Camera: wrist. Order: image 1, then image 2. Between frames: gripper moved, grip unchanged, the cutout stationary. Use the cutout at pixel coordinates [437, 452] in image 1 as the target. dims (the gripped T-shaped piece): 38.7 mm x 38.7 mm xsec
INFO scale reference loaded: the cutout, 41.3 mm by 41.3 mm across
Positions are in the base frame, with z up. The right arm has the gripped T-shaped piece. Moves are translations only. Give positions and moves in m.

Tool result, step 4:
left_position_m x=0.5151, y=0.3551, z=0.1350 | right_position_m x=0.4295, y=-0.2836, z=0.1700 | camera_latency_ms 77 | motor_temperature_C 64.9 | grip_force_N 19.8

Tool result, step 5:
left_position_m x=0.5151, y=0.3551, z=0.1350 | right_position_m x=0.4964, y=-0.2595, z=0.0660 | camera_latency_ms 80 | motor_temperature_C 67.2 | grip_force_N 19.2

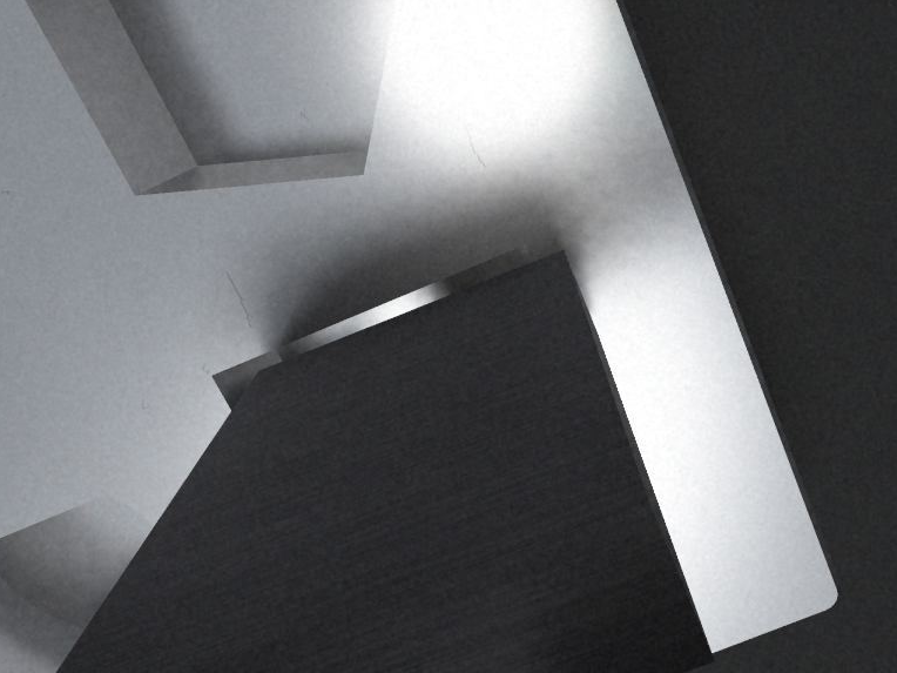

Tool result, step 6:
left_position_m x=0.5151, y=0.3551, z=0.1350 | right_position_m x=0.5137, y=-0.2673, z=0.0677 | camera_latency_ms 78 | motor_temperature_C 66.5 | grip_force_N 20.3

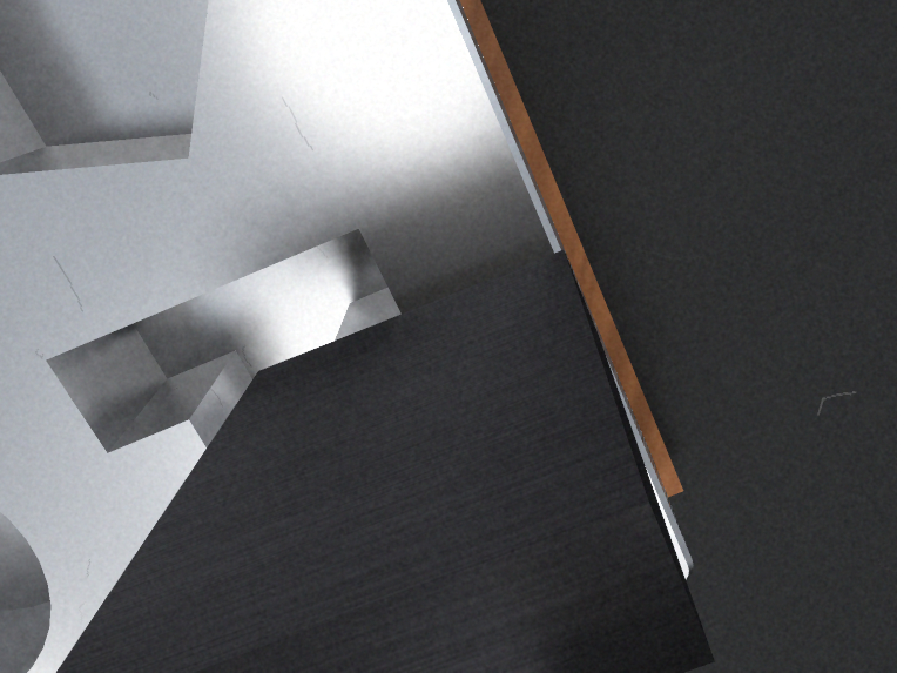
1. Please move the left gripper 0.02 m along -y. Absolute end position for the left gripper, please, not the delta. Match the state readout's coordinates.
x=0.5151, y=0.3351, z=0.1350
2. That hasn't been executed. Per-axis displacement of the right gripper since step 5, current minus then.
x=0.0173, y=-0.0078, z=0.0017
